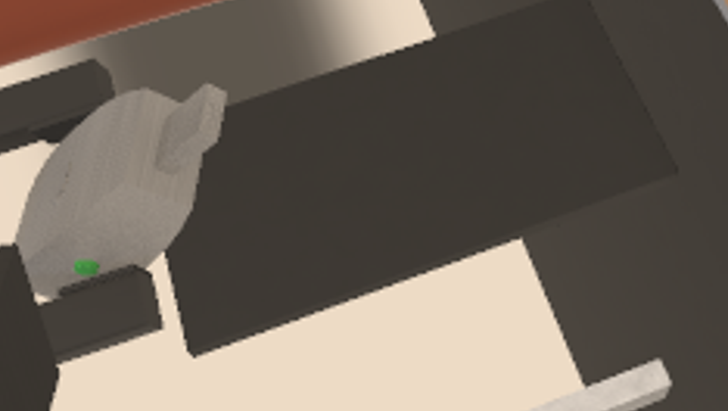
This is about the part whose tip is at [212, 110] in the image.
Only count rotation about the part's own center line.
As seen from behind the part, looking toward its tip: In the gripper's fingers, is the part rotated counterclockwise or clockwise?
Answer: Counterclockwise
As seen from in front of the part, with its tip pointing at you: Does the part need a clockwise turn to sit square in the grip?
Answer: No
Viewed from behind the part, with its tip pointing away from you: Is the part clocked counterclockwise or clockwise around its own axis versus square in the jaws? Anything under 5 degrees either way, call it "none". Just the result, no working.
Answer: Counterclockwise
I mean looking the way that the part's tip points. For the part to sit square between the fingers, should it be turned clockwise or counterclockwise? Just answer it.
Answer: Clockwise
